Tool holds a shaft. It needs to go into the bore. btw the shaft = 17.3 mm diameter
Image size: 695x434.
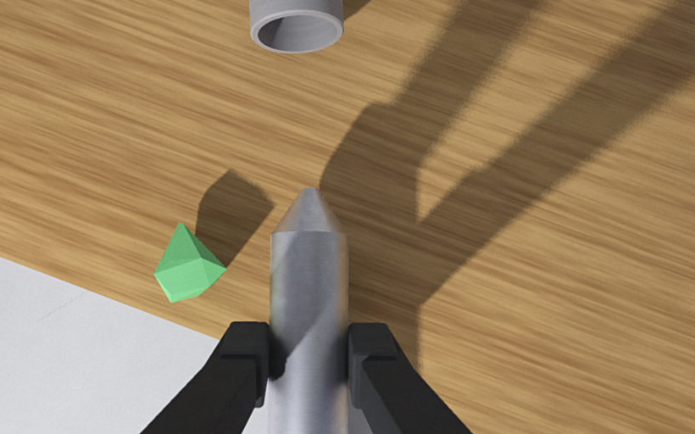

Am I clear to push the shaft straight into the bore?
Not yet. Tilt the shaft's rear end 3° right, pivoting on its tip. Shift the shaft 1 mm left and 1 mm towards the camera. Then guide it straight in.
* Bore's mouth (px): [297, 34]
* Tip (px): [310, 189]
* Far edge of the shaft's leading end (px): [310, 190]
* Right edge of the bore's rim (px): [337, 32]
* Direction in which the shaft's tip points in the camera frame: [0.01, -1.00, 0.09]
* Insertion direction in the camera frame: [-0.05, -1.00, 0.08]
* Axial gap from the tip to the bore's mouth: 35 mm
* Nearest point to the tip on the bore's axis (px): [305, 189]
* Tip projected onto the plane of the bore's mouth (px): [302, 35]
